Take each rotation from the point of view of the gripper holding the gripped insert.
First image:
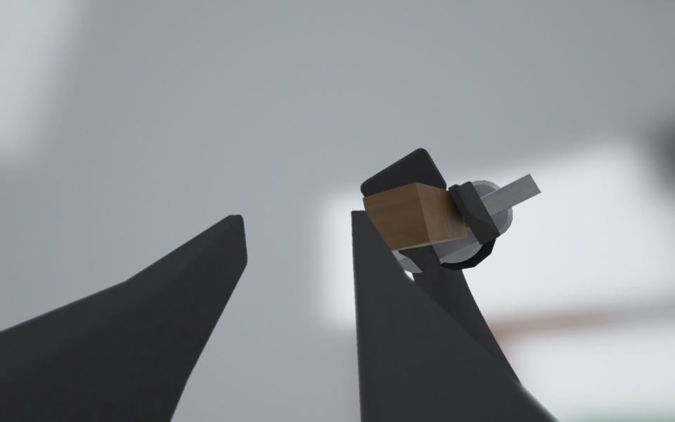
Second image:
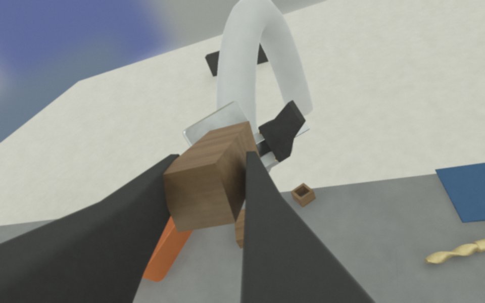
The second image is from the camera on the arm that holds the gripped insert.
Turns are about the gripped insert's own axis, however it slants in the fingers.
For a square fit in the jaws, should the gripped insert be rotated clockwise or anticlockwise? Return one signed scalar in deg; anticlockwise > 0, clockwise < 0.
-14
